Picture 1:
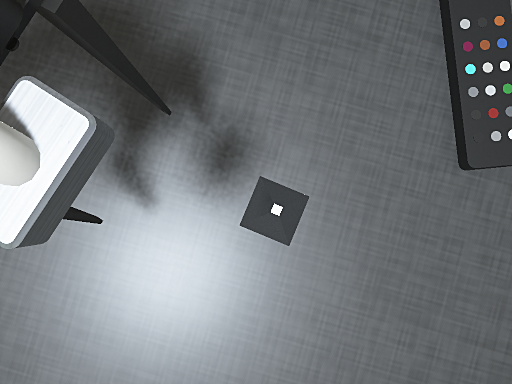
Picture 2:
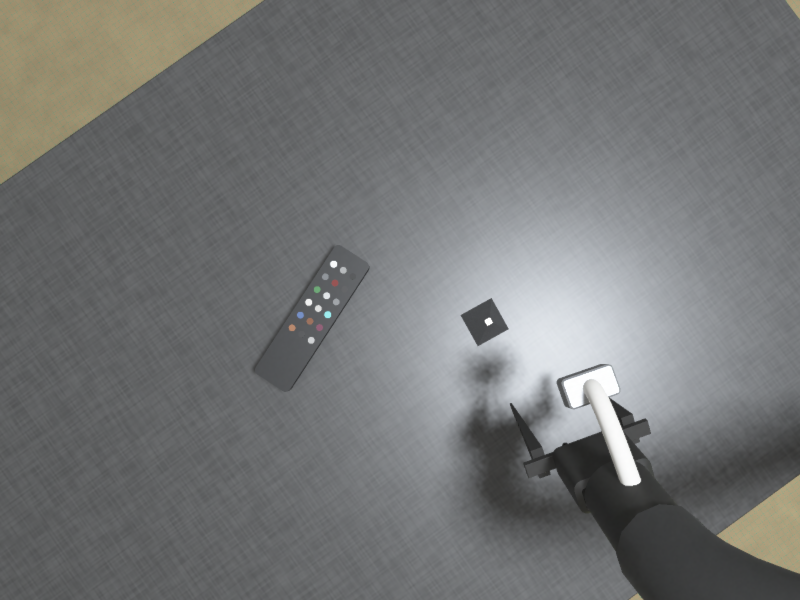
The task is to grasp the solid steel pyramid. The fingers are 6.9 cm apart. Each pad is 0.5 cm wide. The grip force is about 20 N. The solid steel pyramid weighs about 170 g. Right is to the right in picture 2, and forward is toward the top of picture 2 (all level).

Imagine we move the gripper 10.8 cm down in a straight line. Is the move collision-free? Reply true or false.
false
